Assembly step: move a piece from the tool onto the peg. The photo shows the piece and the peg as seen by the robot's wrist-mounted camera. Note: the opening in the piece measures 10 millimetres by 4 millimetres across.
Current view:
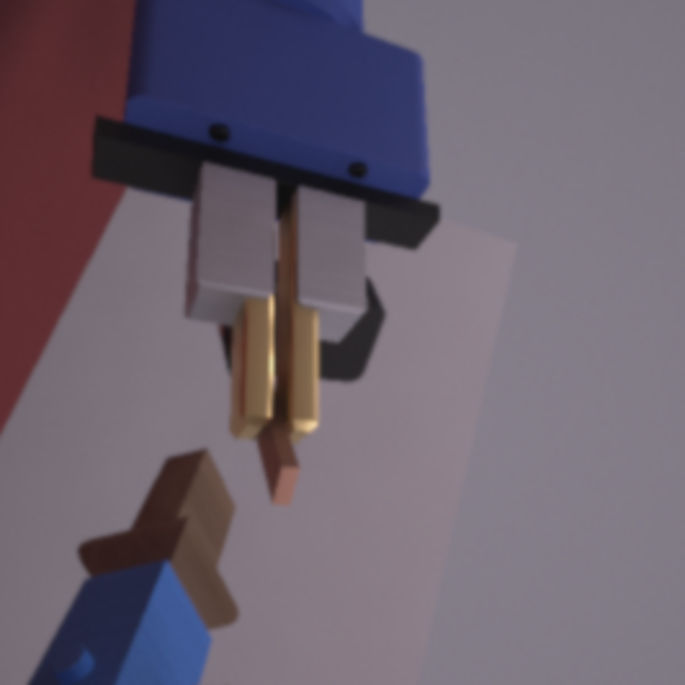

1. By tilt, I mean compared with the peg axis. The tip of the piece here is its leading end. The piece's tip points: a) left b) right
b
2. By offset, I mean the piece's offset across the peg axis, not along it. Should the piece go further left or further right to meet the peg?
right
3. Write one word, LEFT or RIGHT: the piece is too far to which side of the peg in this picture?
LEFT
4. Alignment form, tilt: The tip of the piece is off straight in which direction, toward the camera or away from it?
The tip is off straight by 5° away from the camera.
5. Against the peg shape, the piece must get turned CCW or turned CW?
CW
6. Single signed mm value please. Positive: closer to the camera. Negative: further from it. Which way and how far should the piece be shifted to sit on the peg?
-8.0
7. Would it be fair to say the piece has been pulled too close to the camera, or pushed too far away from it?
pulled
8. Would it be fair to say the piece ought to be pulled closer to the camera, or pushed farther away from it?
pushed
